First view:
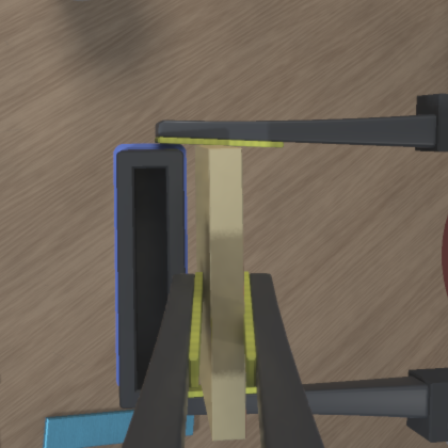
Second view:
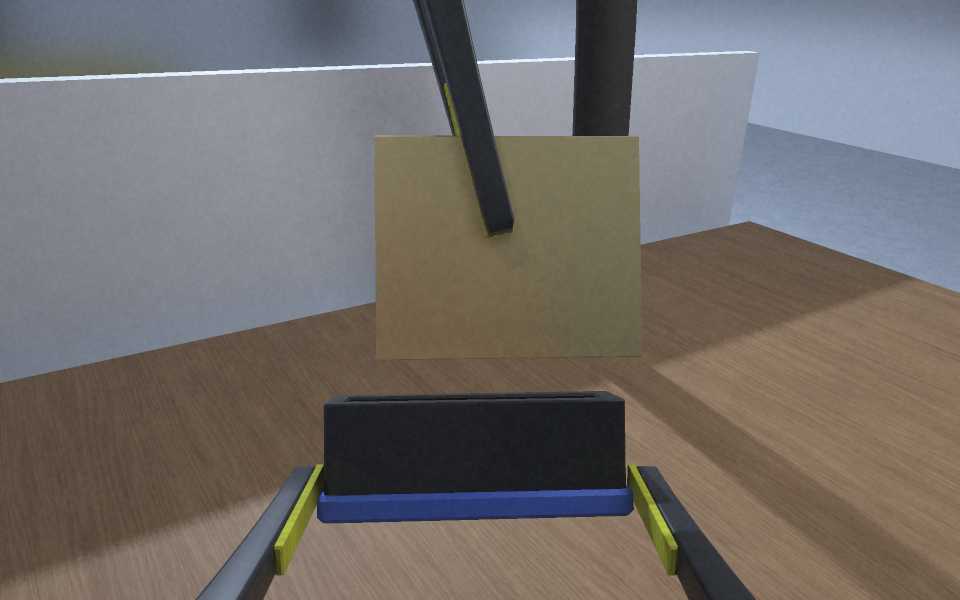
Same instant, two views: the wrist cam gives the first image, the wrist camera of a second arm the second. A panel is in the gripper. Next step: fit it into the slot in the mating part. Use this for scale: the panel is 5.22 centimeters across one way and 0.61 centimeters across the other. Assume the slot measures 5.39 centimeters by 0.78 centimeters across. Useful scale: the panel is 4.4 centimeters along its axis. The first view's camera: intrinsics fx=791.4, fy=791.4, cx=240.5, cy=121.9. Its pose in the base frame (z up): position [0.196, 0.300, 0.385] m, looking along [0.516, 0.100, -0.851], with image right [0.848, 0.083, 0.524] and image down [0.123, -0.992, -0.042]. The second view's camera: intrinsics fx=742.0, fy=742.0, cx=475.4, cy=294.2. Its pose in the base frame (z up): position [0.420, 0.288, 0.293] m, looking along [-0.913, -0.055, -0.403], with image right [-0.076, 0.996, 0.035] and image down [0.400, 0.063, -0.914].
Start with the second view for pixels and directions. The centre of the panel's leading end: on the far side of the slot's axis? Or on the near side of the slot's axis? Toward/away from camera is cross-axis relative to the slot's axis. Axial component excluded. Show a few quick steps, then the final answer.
Leading end at x=509, y=357, slot at x=474, y=397
Gap along the axis ≈ 9.3 mm
Pushed straight in, it lands at x=509, y=404
Its miss has a component of 7.7 px to the near side
Scale that way ≈ 0.59 px/mm
Offset = 7.7 / 0.59 = 13.1 mm
Answer: near side

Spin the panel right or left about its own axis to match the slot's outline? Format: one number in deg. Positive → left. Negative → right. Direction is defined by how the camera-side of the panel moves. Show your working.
Across its leading end, its midline runs from x=377, y=359 to x=638, y=355
Matched to the slot, that would run from x=377, y=359 to x=638, y=355
So it's rolled about 0°
Answer: 0

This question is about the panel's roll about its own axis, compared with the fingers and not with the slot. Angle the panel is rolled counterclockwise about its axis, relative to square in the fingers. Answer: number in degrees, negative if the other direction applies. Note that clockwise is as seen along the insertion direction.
1

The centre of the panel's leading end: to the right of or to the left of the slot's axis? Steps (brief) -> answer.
Leading end at x=509, y=357, slot at x=474, y=397
Gap along the axis ≈ 9.3 mm
Pushed straight in, it lands at x=509, y=404
Its miss has a component of 35.4 px right
Scale that way ≈ 4.8 px/mm
Offset = 35.4 / 4.8 = 7.4 mm
Answer: right
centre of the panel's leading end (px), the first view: x=209, y=256
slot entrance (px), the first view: x=151, y=278
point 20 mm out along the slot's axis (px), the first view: x=151, y=295
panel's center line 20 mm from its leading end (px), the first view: x=216, y=271
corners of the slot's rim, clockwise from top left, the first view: x=134, y=168, x=166, y=167, x=169, y=389, x=137, y=390
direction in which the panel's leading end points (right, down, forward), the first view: [-0.11, 0.02, 0.99]
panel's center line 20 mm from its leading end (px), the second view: x=507, y=257
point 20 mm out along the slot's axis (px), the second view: x=473, y=305
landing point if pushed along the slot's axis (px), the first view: x=206, y=250

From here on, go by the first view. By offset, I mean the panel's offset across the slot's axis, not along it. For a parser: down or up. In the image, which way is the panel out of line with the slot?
up
